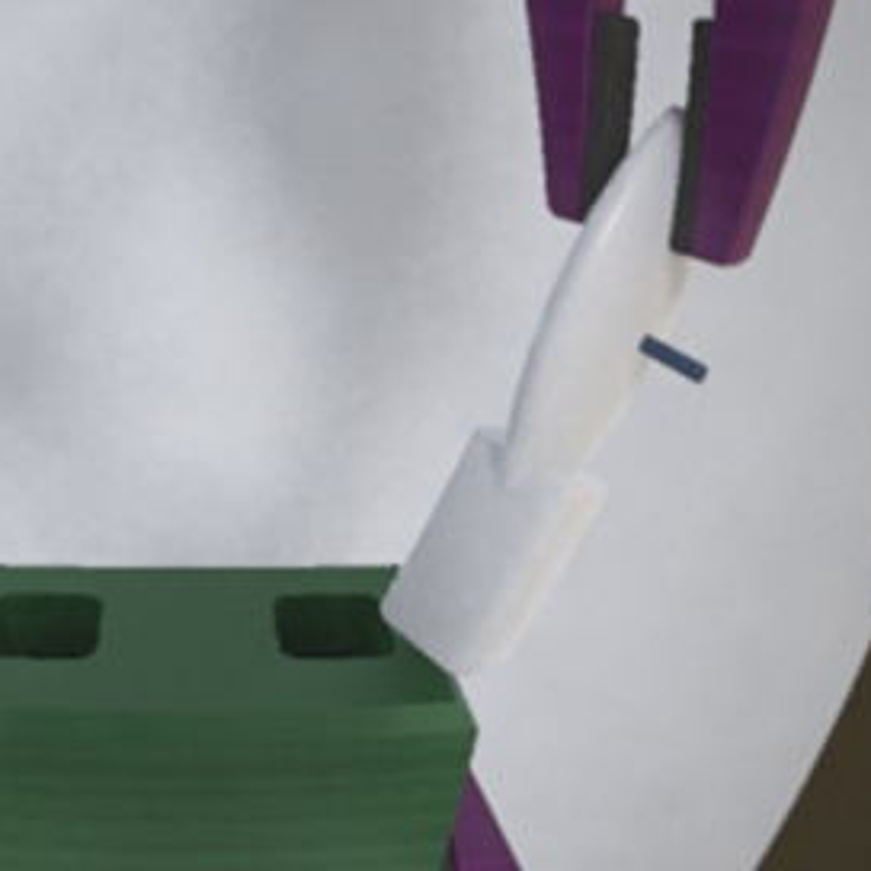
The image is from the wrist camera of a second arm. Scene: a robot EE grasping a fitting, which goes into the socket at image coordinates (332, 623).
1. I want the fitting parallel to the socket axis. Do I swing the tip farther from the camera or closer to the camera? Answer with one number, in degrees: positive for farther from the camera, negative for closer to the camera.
6
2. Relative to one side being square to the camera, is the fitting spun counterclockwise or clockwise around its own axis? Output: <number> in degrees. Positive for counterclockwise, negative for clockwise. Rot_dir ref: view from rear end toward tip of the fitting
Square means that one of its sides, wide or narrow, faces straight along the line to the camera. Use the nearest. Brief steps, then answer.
Across its tip, its midline runs from (404, 602) to (485, 668)
Square to the camera, that would run from (396, 607) to (490, 663)
So it's rolled about 19° clockwise
Final answer: -19
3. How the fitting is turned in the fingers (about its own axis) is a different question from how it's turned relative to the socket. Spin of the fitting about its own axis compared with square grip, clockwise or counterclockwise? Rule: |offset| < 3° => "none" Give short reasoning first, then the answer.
Across its tip, its midline runs from (404, 602) to (485, 668)
Square in the fingers, that would run from (411, 602) to (478, 670)
So it's rolled about 13° counterclockwise
Final answer: counterclockwise
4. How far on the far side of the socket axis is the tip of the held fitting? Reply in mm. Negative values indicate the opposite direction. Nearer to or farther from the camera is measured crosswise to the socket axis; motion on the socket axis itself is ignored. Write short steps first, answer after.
Tip at (443, 635), socket at (332, 623)
Gap along the axis ≈ 2.7 mm
Pushed straight in, it lands at (439, 656)
Its miss has a component of 18.8 px closer to the camera
Scale that way ≈ 5.22 px/mm
Offset = 18.8 / 5.22 = 3.6 mm
Final answer: -3.6
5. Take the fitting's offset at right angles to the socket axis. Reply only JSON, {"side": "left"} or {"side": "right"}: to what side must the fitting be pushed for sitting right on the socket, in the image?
{"side": "left"}
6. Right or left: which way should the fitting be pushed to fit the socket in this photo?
It should be pushed to the left.
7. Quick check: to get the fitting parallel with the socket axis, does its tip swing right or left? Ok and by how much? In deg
20° right
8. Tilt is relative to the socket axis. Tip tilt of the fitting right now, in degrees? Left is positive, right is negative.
+20°
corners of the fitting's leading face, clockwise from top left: (374, 610), (430, 595), (508, 657), (458, 681)
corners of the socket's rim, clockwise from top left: (270, 593), (377, 591), (401, 655), (281, 659)
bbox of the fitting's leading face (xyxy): [374, 595, 508, 681]
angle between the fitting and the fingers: 21°
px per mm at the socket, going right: 8.9
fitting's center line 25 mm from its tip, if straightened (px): (479, 409)
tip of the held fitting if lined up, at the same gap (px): (335, 602)
